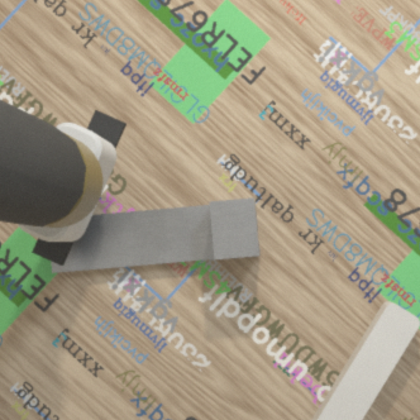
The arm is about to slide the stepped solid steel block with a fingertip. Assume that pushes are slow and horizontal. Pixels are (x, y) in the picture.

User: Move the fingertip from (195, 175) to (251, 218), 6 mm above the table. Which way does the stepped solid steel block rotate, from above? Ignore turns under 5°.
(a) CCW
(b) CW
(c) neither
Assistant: b

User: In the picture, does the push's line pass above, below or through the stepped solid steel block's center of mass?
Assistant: Above it

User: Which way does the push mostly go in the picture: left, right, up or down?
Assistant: right
